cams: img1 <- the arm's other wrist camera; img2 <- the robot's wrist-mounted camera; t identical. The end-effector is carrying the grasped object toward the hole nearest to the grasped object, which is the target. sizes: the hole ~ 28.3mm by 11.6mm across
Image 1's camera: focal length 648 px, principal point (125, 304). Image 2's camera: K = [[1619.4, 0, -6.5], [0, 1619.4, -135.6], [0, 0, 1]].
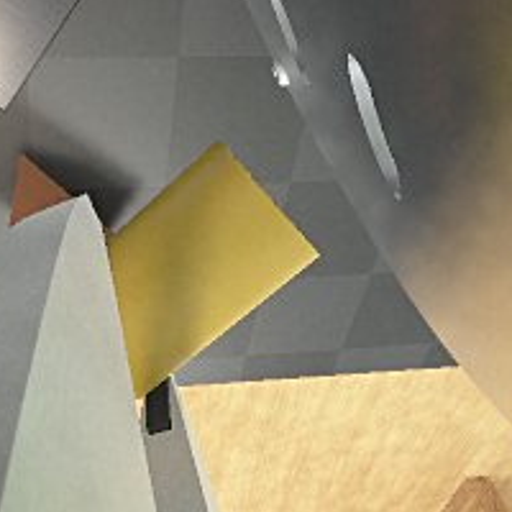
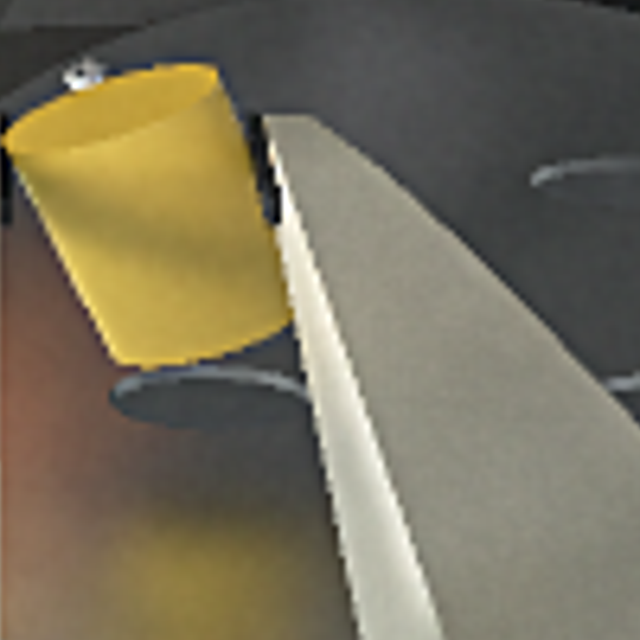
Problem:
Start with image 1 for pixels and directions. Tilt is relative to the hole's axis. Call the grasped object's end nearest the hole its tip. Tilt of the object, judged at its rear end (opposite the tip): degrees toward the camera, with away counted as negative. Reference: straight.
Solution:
-2°

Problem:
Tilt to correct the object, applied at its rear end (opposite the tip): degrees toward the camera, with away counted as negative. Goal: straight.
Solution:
2°

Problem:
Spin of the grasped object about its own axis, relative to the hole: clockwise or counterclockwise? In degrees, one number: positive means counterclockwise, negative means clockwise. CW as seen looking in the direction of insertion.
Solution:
+10

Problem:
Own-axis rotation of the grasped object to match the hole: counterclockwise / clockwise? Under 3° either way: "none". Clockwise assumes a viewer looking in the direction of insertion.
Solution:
Clockwise

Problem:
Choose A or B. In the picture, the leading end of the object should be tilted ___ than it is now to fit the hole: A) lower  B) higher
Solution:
A

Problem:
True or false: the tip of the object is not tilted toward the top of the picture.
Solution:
False

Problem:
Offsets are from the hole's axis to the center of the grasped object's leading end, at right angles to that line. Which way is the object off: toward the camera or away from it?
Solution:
Toward the camera, 5.2 mm.
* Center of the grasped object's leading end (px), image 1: (271, 200)
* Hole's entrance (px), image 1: (375, 132)
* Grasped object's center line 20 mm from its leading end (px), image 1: (175, 282)
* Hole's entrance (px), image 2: (209, 397)
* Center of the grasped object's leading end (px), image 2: (209, 325)
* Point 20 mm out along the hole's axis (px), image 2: (196, 288)
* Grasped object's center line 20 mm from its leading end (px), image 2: (161, 221)
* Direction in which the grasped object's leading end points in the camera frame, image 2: [0.36, 0.78, 0.51]
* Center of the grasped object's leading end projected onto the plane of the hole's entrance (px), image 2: (220, 427)
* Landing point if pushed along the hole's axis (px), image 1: (387, 140)

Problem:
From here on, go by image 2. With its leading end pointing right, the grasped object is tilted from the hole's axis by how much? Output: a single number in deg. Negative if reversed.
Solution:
+13

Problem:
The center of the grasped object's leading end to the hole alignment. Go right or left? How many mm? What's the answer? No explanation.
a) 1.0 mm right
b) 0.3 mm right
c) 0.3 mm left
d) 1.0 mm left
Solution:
d
